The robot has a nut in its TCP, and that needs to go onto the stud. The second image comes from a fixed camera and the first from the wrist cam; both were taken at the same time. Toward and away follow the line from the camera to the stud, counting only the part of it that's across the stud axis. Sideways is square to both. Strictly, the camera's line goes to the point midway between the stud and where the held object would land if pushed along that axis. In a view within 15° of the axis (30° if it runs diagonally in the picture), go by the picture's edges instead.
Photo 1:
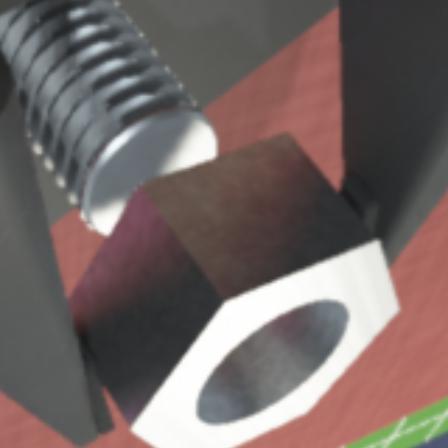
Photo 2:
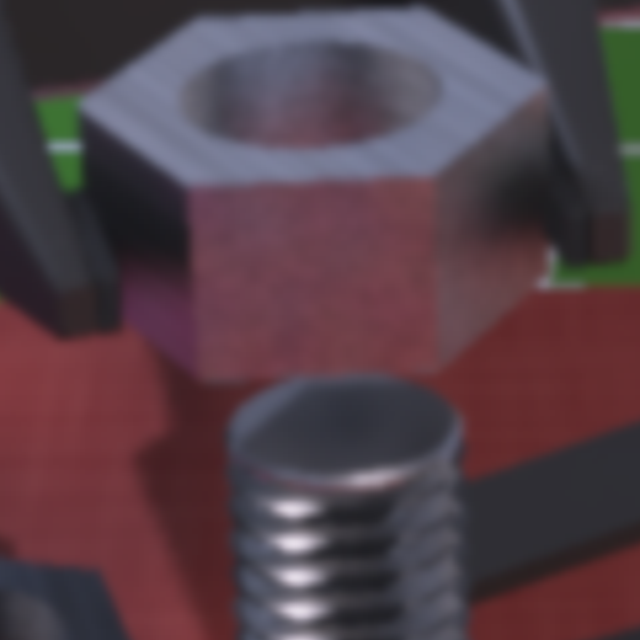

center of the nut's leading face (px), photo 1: (195, 260)
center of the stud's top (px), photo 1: (153, 180)
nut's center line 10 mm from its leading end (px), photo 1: (239, 321)
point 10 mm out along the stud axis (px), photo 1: (195, 237)
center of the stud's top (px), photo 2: (344, 423)
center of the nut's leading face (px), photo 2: (318, 287)
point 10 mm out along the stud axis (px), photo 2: (340, 314)
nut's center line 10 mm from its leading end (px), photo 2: (313, 174)
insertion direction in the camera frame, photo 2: [0.09, 0.86, 0.50]
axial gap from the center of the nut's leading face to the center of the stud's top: 13 mm
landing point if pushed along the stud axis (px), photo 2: (323, 426)
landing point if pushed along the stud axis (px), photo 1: (141, 186)
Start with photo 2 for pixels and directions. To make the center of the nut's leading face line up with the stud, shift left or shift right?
right
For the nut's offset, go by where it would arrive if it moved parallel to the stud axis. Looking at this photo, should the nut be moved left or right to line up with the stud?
It should be moved right.
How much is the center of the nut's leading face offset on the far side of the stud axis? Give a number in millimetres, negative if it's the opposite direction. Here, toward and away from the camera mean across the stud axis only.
0
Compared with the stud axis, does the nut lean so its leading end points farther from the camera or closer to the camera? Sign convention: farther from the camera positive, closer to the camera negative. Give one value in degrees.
0
